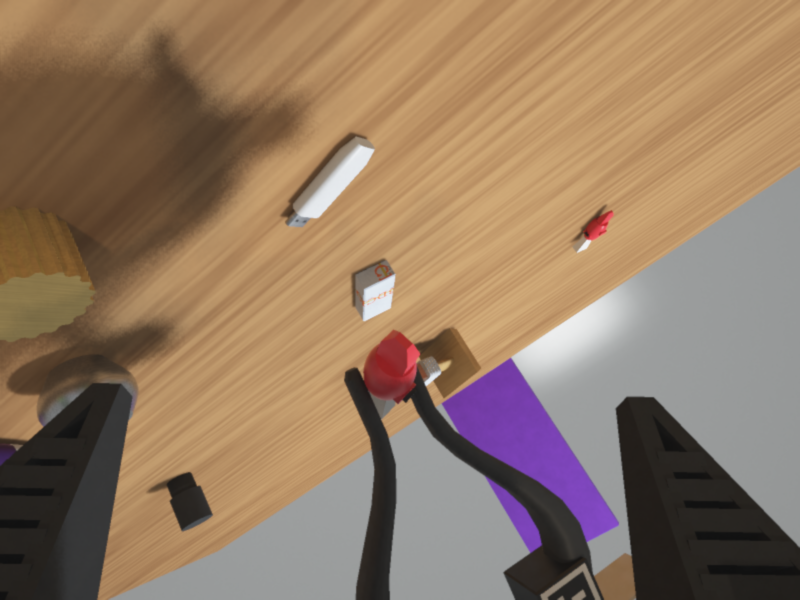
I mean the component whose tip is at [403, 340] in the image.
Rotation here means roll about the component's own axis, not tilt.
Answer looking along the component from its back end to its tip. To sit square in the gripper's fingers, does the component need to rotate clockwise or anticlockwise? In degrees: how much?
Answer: anticlockwise, 18 deg
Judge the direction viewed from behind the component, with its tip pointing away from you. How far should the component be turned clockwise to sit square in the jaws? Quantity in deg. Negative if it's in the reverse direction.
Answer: -18
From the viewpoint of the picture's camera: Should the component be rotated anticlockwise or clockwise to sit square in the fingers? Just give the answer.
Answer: clockwise
